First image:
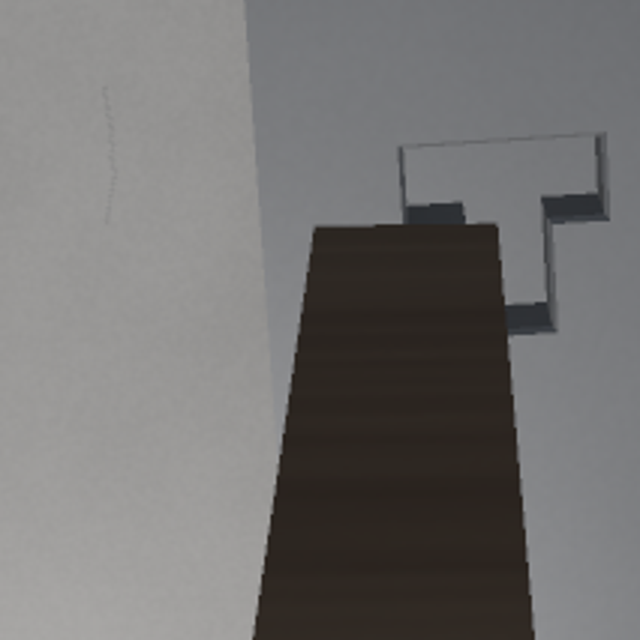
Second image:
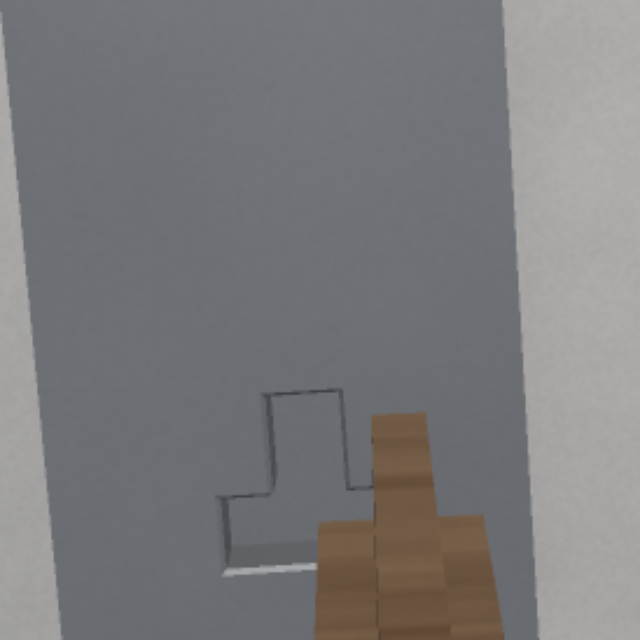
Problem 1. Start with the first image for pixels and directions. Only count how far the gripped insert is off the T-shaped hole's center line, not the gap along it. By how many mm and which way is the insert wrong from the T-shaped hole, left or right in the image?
7.7 mm left
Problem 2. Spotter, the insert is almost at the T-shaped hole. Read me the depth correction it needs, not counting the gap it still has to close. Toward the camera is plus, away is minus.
+1.2 mm
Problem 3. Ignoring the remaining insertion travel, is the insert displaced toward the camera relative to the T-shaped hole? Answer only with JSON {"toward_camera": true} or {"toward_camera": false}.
{"toward_camera": false}
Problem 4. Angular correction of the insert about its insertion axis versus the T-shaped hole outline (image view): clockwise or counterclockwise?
counterclockwise
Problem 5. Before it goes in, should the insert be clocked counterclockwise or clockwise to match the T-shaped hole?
counterclockwise
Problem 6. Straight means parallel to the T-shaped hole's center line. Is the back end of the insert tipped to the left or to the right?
left
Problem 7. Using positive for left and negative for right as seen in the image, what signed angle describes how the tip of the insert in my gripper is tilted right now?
-2°
